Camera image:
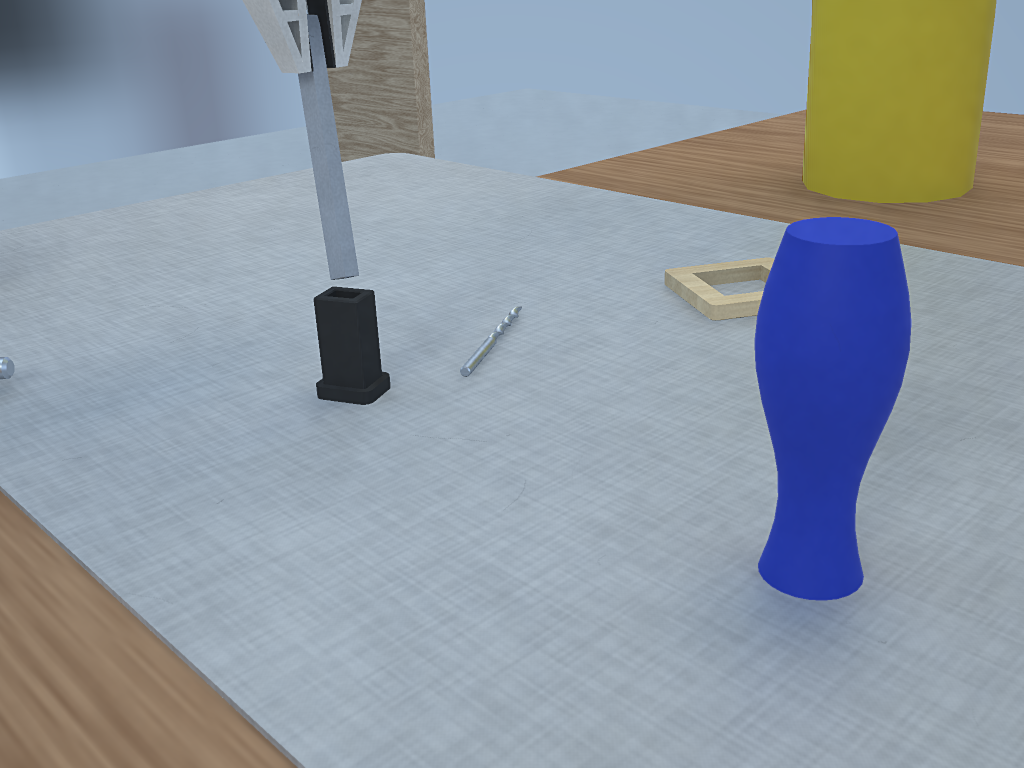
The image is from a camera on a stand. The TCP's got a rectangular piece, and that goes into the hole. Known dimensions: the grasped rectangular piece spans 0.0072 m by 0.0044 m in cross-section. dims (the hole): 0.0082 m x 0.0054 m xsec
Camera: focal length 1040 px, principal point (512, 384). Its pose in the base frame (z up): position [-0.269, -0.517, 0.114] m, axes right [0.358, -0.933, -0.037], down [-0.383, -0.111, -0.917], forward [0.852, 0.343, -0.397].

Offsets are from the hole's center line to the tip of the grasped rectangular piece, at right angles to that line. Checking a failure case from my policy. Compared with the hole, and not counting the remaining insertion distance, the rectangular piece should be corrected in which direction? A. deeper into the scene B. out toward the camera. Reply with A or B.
B

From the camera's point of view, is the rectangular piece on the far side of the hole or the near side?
The far side

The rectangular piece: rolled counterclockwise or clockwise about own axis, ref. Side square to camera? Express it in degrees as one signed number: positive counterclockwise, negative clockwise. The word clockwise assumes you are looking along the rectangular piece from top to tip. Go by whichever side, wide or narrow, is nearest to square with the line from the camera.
+34

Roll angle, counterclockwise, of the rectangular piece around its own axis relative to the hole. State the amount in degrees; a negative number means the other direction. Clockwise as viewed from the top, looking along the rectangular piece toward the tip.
-25

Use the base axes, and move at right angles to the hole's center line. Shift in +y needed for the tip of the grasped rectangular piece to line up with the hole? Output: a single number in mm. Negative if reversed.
-0.3

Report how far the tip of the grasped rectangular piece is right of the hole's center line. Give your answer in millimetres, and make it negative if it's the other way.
+0.7

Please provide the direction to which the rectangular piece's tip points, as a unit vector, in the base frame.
[-0.25, -0.21, -0.94]

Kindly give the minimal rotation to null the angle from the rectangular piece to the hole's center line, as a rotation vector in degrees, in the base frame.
[13, -15, 0]

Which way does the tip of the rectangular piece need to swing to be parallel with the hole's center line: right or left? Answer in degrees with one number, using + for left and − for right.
+3

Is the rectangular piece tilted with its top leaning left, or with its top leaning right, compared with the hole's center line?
left

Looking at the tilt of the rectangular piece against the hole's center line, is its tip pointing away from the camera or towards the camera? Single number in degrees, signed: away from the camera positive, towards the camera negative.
-19

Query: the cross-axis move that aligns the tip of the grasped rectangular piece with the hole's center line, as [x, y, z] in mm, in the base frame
[-1.8, -0.3, 0.0]

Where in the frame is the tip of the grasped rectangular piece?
(344, 278)

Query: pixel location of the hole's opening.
(343, 293)

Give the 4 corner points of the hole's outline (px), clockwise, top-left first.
(325, 295), (335, 289), (362, 291), (352, 298)

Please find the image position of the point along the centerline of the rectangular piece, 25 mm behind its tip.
(330, 183)

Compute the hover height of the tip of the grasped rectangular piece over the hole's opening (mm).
3.8

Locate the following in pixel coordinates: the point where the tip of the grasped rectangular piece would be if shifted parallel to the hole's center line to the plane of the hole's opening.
(346, 291)
